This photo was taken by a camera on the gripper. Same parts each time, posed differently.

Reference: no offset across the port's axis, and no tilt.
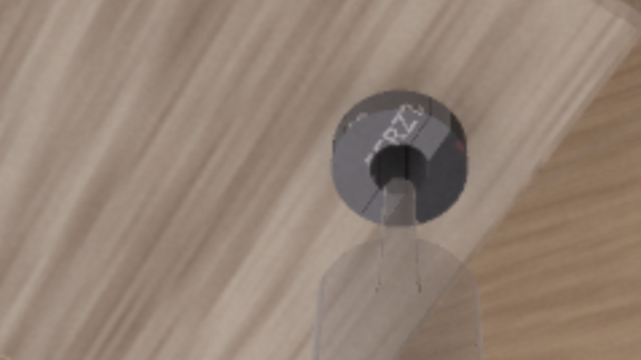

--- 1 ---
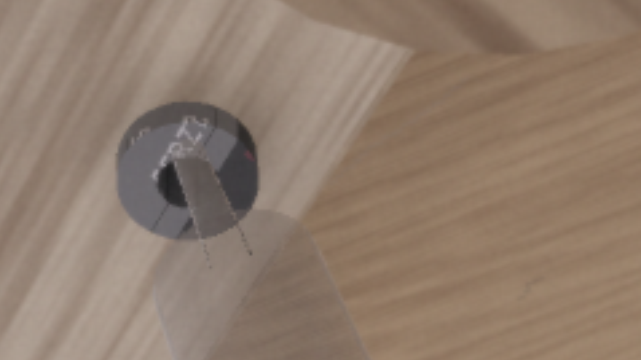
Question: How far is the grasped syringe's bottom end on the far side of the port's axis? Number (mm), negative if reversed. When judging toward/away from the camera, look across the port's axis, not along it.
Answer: -8
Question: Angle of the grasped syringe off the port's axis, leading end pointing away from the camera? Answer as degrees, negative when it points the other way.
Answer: -3

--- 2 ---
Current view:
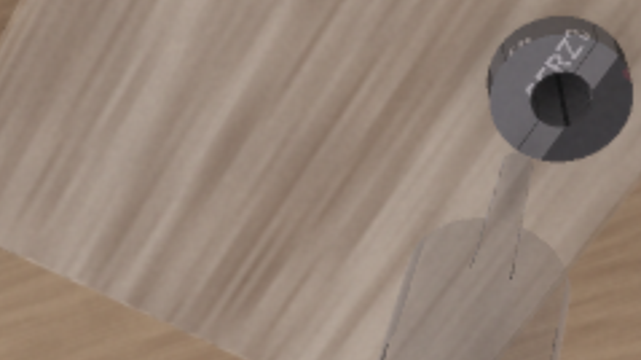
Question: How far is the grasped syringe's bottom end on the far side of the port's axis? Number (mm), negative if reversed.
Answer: 7
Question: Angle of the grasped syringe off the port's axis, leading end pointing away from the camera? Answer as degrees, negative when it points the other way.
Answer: -1

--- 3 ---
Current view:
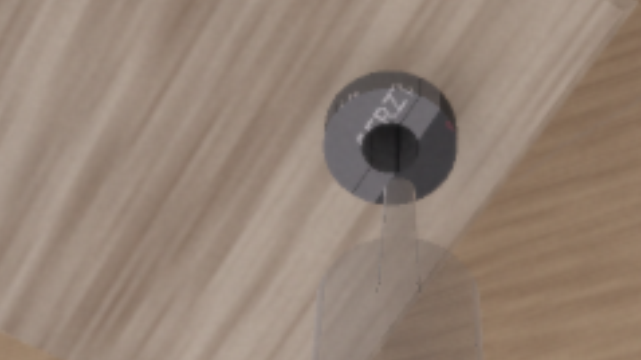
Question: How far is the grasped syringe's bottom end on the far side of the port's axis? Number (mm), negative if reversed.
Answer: 0
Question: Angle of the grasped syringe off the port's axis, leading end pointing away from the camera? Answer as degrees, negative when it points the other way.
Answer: 0

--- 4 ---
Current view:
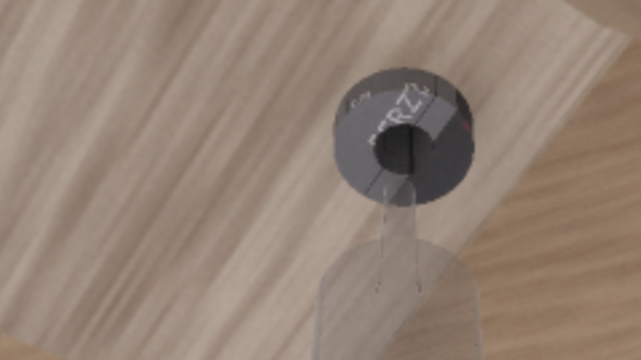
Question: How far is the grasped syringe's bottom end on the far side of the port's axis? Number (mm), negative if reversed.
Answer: 5
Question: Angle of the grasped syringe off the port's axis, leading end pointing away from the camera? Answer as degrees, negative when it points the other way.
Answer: 4

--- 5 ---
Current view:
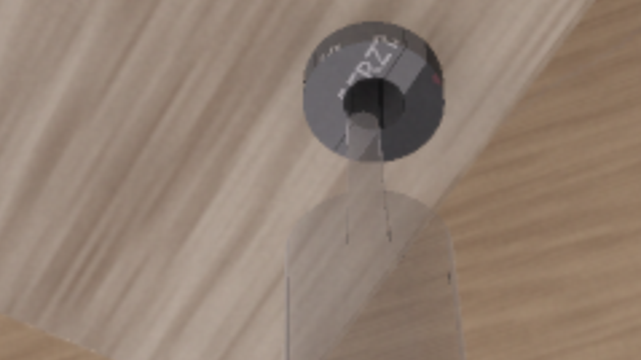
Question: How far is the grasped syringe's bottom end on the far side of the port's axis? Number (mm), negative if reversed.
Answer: 0
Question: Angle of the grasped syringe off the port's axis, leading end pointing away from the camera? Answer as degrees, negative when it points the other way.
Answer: -4

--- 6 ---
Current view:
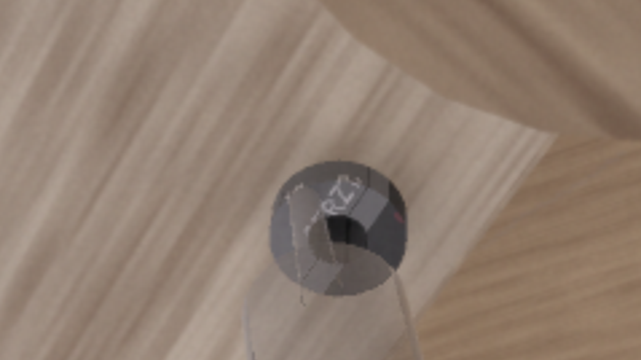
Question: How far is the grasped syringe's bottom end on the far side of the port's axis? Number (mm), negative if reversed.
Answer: -6
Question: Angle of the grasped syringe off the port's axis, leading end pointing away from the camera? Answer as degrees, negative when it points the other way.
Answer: 1

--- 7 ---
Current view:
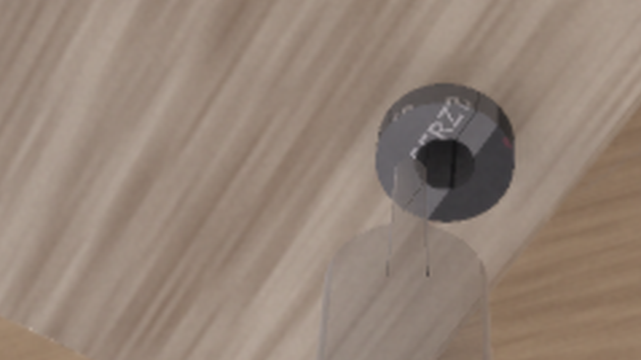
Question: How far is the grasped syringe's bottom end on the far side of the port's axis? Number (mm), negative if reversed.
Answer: 0
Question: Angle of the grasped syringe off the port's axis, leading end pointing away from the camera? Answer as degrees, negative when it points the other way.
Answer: -1
